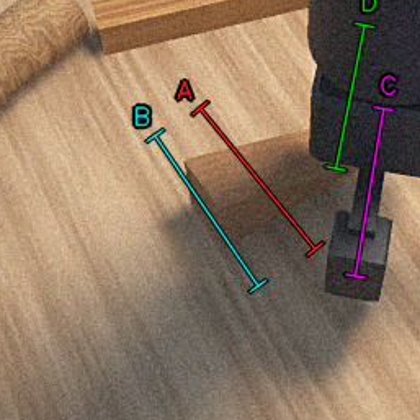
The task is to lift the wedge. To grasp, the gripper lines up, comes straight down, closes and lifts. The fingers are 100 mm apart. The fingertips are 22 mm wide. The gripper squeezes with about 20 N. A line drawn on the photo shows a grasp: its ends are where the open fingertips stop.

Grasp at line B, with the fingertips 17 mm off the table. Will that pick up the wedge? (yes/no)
yes
